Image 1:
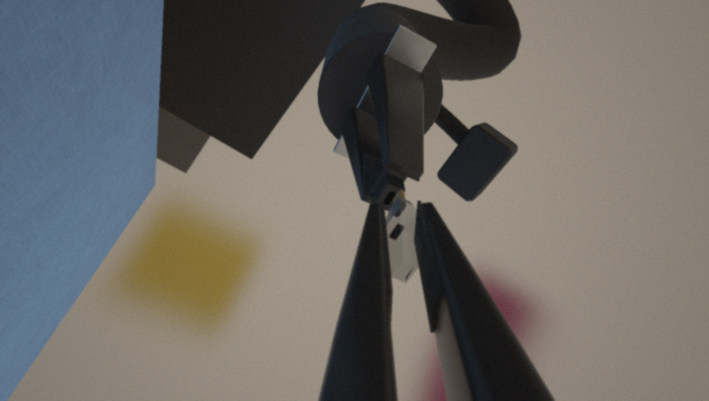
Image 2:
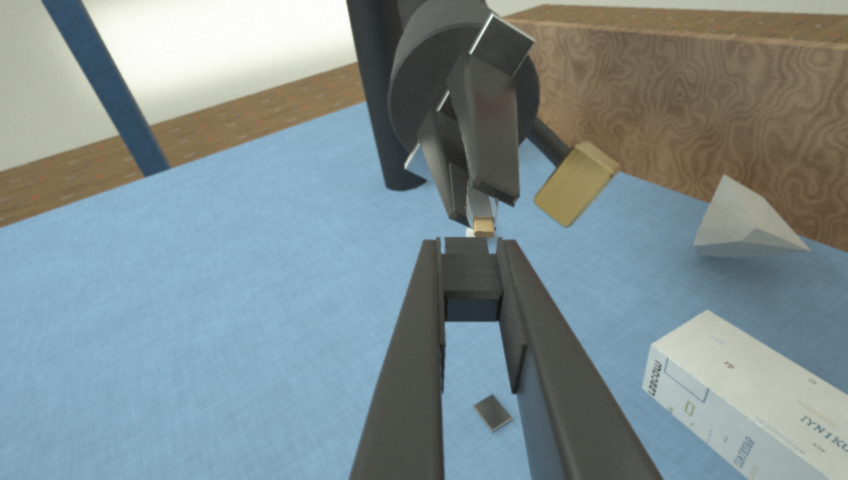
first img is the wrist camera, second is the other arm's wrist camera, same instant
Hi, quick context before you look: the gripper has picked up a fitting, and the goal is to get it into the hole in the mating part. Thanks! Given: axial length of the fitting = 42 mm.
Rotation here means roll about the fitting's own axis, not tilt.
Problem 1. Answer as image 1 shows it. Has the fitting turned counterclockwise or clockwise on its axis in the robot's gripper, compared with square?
Clockwise

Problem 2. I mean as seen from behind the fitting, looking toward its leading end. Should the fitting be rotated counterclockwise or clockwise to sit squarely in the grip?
Counterclockwise

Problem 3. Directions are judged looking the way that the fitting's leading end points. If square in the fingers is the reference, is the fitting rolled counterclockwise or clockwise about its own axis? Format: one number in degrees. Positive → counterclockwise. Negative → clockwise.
-29
